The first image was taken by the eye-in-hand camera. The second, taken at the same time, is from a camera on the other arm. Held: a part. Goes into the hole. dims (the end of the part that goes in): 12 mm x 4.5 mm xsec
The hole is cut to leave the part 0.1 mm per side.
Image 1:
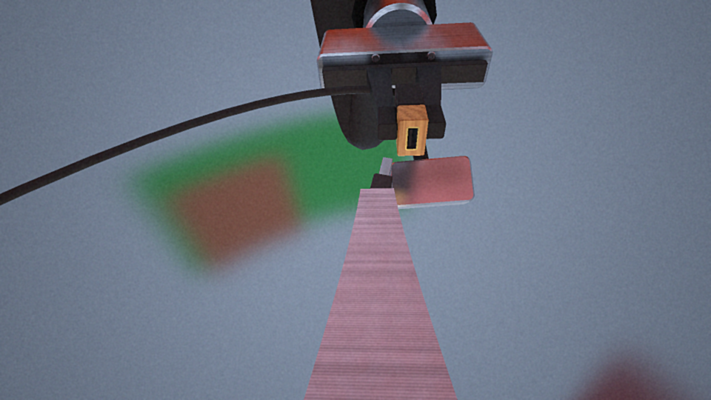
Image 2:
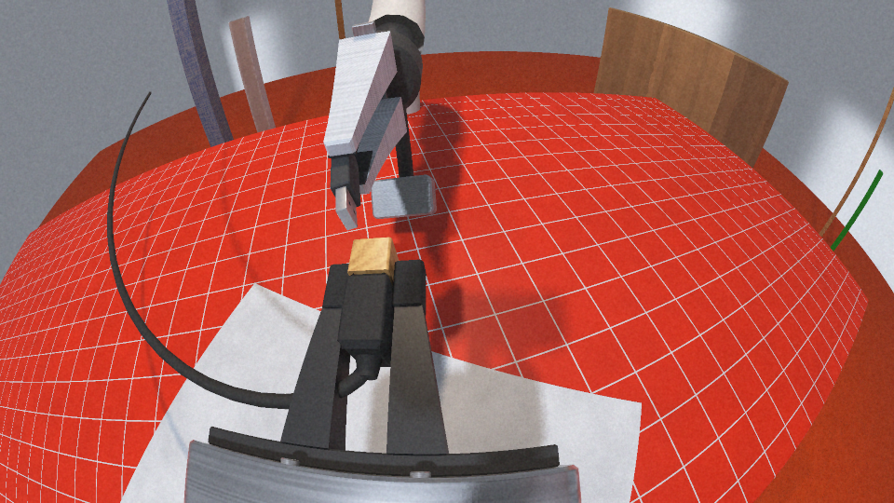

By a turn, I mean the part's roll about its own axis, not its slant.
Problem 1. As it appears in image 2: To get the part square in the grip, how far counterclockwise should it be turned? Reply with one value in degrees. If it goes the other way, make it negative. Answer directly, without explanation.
-4
